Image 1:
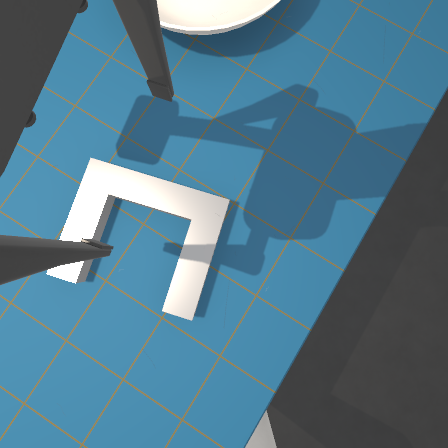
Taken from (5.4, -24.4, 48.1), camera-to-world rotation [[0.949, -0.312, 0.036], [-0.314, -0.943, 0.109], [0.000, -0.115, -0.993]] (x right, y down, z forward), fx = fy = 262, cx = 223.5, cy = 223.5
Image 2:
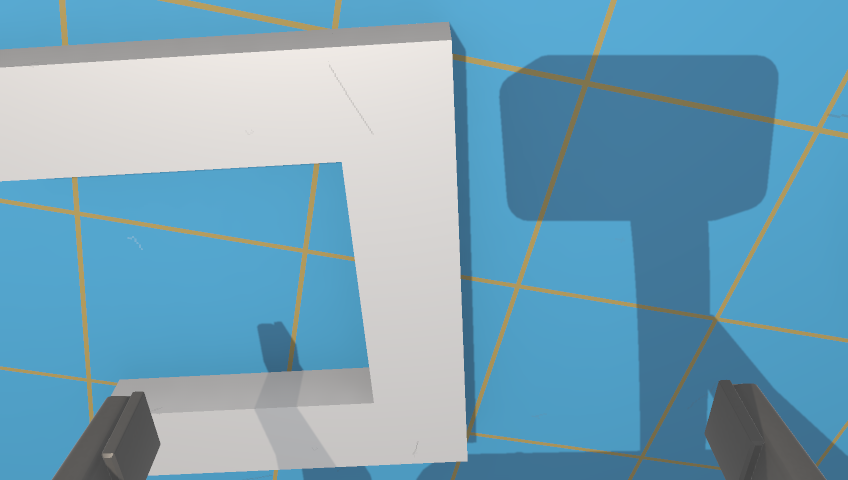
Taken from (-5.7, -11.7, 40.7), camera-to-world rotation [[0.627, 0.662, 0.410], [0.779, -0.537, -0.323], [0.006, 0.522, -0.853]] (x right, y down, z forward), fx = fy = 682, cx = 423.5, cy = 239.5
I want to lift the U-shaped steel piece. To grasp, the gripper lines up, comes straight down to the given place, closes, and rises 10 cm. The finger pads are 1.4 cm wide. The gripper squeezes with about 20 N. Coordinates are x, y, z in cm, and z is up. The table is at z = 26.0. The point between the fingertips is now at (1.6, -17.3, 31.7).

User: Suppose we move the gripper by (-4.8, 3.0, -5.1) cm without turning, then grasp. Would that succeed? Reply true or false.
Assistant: false
